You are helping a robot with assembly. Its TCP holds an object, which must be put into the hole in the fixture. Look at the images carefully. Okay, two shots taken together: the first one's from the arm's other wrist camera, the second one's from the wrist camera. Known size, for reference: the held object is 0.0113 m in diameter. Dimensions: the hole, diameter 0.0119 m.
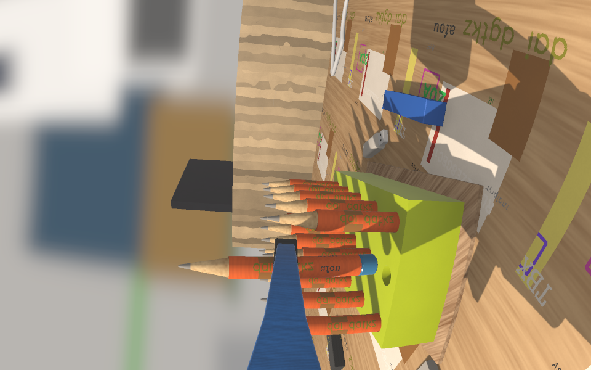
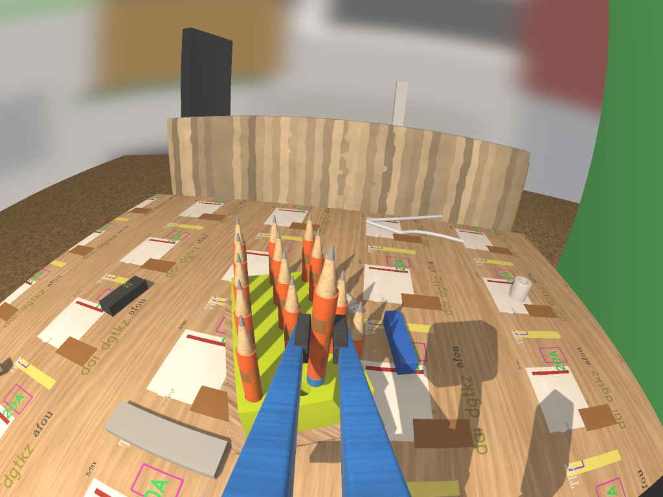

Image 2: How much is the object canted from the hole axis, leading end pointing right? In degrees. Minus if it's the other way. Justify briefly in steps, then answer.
Leading end at (315, 380)
50 mm back along its center line: (321, 329)
If it were straight, that would be at (318, 322)
The difference has a component of 3.0 px right
At about 1.96 px/mm, that's 3.0 / 1.96 = 1.5 mm
Its back end leans asin(1.5 / 50) = 2° that way, so its leading end points left
=> -2

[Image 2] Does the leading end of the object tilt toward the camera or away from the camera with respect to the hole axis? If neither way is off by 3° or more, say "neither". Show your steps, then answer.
Leading end at (315, 380)
50 mm back along its center line: (321, 329)
If it were straight, that would be at (318, 322)
The difference has a component of 6.8 px toward the camera
At about 1.31 px/mm, that's 6.8 / 1.31 = 5.2 mm
Its back end leans asin(5.2 / 50) = 6° that way, so its leading end points away from the camera
=> Away

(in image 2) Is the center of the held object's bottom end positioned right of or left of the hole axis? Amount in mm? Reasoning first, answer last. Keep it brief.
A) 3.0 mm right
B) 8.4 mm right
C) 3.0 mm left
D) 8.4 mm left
Leading end at (315, 380), hole at (301, 388)
Gap along the axis ≈ 9.9 mm
Pushed straight in, it lands at (314, 389)
Its miss has a component of 13.0 px right
Scale that way ≈ 1.55 px/mm
Offset = 13.0 / 1.55 = 8.4 mm
=> B
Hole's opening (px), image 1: (386, 275)
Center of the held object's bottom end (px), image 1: (373, 264)
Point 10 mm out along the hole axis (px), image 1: (370, 276)
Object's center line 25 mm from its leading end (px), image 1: (330, 266)
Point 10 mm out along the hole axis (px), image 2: (301, 379)
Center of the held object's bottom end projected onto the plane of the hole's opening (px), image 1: (390, 263)

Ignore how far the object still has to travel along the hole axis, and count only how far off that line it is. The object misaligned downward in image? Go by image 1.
No

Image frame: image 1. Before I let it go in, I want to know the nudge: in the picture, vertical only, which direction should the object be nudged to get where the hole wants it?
Down

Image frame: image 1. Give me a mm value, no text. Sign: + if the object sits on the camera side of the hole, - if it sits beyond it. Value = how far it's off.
5.2

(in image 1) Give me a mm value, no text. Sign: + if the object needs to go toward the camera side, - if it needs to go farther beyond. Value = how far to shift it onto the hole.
-5.2
